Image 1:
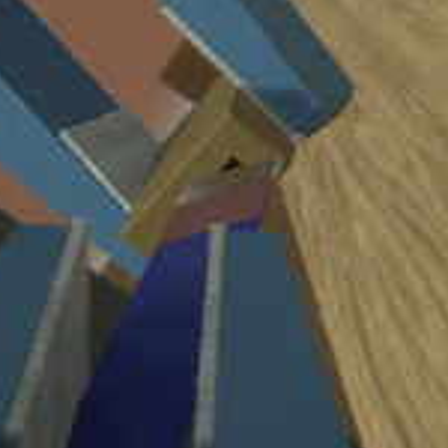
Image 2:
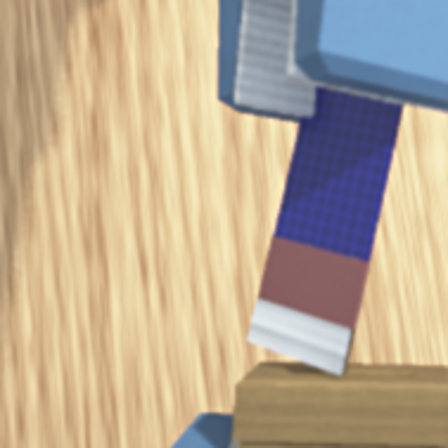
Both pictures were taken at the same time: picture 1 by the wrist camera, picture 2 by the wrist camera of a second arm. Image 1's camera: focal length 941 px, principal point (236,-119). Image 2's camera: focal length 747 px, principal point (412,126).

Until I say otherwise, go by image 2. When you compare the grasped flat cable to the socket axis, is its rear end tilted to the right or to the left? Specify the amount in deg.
Right, 11°
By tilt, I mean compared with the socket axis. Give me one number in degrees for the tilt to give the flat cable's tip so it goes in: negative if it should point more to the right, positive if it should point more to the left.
-11°
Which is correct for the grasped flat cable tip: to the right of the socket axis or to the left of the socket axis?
Left
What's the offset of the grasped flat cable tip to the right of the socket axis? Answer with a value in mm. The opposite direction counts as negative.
-4.9
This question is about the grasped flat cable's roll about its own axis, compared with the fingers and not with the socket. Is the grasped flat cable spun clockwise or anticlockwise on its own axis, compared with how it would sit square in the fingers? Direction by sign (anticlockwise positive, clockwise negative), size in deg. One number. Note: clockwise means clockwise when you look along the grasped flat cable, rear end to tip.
+28
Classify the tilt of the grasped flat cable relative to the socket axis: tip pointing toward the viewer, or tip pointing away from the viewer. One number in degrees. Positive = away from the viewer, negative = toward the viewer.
+2
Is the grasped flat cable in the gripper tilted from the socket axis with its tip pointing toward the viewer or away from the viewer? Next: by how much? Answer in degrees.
Away, 2°
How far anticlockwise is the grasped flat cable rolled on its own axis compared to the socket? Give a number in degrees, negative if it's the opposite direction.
-26
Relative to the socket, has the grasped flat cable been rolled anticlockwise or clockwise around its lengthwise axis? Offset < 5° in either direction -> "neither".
Clockwise
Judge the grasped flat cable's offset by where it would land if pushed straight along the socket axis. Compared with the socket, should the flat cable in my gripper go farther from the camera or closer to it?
It should go closer to the camera.
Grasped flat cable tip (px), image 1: (233,172)
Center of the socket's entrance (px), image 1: (204,201)
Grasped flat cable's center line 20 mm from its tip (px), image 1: (176,307)
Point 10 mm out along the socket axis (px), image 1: (190,251)
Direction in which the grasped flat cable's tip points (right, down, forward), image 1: [0.23, -0.26, 0.94]
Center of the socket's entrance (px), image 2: (349,371)
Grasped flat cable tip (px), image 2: (294,357)
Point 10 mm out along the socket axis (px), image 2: (352,259)
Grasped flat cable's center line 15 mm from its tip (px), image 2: (331,195)
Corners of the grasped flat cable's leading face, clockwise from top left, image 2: (247,340), (252,340), (346,374), (341,375)
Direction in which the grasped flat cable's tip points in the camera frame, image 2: [-0.21, 0.97, -0.09]
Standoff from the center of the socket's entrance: 1.2 mm
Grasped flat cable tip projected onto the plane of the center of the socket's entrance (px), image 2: (294,370)
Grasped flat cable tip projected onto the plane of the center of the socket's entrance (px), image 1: (235,167)
